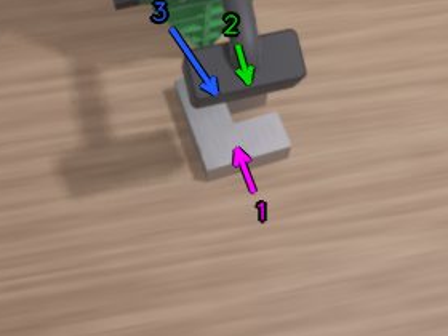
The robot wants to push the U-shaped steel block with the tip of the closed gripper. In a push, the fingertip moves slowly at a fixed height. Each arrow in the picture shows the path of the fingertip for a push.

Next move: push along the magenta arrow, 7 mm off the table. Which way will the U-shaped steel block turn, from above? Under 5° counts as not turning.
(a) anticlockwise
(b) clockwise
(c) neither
c
